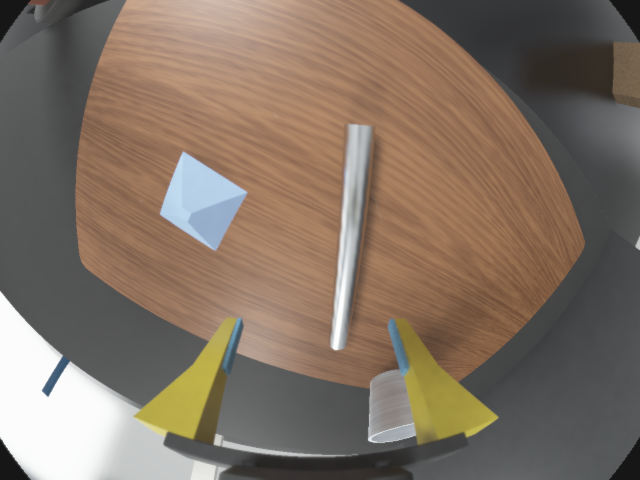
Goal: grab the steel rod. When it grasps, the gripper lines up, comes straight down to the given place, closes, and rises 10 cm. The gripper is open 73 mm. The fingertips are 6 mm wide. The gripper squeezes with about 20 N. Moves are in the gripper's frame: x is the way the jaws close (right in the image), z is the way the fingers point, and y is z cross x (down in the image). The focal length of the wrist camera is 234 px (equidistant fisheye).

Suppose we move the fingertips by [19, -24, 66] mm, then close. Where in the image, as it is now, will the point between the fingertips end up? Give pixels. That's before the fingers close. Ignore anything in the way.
[345, 224]

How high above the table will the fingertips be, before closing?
5 mm

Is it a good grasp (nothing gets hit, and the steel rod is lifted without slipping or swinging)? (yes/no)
yes

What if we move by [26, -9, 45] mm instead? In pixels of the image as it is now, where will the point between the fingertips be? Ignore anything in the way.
[358, 259]

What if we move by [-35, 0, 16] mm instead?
[252, 301]
